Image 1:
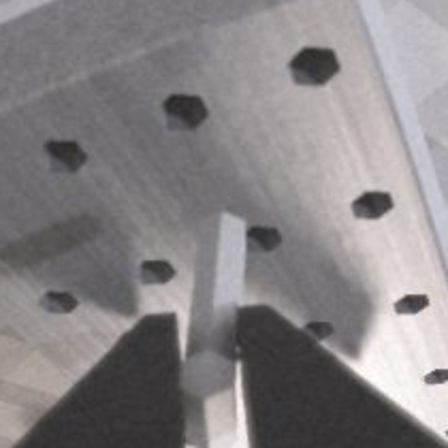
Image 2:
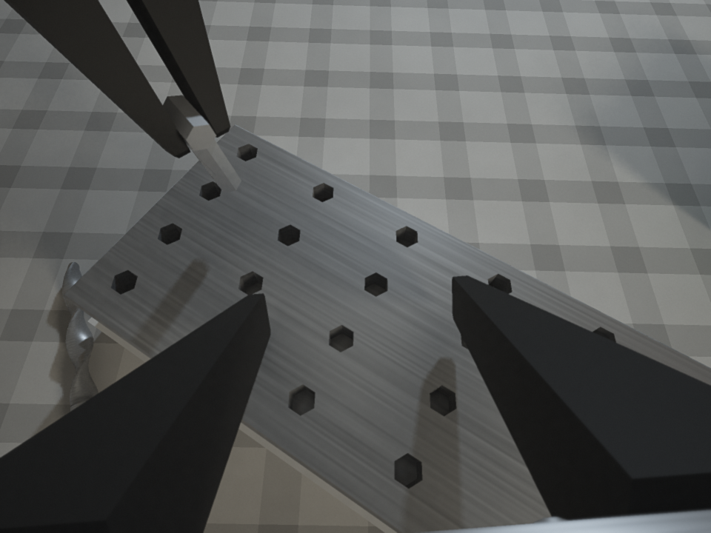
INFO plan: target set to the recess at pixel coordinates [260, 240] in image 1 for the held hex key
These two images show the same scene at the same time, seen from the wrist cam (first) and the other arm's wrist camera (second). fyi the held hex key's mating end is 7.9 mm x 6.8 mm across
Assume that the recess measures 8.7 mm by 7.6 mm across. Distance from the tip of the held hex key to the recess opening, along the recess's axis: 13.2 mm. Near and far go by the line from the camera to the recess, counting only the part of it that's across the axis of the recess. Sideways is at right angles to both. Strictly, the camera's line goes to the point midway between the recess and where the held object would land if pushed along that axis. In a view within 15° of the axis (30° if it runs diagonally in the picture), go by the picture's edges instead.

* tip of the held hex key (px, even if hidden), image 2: [230, 184]

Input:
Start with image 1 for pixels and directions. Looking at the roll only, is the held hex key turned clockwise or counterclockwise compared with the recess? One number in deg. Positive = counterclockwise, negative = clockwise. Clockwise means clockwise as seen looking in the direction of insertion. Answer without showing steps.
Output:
-19

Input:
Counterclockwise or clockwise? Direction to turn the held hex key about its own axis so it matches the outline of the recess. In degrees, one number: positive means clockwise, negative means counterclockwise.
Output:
-19

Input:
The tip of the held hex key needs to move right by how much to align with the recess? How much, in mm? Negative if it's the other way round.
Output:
+5.9

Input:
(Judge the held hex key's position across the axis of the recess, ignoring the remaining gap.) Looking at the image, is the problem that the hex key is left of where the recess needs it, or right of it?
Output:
It's left of it.
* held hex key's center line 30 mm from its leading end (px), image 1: [208, 389]
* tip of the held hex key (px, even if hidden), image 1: [223, 227]

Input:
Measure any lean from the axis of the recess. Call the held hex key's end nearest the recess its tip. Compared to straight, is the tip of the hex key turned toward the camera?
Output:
No

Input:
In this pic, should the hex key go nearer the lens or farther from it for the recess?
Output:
Farther
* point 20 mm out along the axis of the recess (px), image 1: [272, 331]
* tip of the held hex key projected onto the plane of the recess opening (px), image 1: [217, 165]
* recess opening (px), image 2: [289, 235]
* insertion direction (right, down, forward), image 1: [-0.06, -0.80, 0.60]

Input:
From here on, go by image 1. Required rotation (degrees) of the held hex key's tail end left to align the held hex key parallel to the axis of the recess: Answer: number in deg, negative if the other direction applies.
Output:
-8

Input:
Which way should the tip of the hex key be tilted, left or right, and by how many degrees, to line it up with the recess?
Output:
Left, 8 degrees
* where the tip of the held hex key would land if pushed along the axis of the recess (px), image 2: [240, 206]
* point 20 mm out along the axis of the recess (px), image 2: [280, 202]
